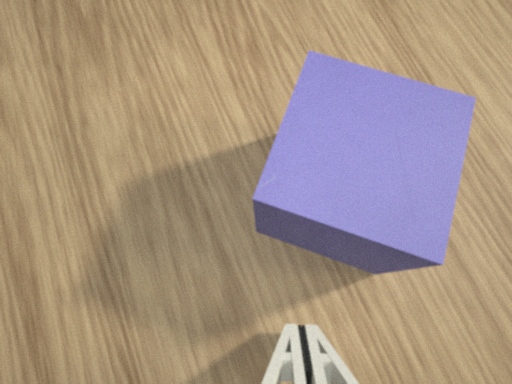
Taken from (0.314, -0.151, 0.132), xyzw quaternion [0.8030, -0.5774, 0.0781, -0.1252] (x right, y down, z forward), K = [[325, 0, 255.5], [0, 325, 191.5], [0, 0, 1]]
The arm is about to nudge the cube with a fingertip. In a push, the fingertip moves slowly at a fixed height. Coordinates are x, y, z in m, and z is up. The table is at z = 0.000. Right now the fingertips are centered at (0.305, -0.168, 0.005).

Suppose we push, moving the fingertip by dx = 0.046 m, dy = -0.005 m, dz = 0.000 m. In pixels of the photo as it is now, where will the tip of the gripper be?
(347, 218)

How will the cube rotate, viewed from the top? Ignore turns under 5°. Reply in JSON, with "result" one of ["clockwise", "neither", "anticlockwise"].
{"result": "anticlockwise"}
